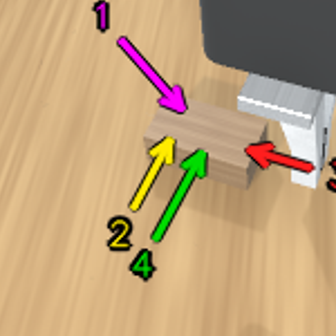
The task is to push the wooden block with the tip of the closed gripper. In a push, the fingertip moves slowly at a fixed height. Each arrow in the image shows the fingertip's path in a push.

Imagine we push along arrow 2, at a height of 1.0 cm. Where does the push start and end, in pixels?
From (134, 207) to (169, 141)

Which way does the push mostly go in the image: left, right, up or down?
up

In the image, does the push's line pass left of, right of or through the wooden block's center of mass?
Left of it

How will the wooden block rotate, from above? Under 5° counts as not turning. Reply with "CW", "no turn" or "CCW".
CW
